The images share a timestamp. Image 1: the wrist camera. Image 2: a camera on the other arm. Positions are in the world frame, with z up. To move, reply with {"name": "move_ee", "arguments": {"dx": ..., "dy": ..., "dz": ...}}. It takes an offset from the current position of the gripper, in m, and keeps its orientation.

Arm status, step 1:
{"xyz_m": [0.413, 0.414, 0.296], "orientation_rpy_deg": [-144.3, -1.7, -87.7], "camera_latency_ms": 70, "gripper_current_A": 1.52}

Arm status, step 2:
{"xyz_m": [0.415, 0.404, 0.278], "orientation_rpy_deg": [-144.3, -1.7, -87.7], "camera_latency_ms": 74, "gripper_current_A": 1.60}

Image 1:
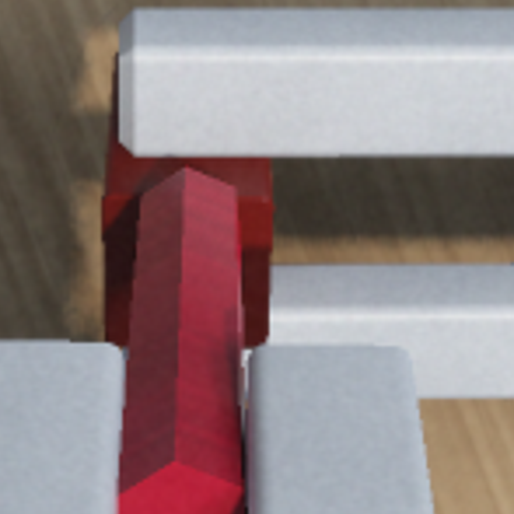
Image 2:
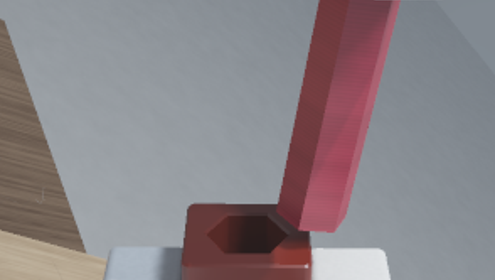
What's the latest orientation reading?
[-144.3, -1.7, -87.7]
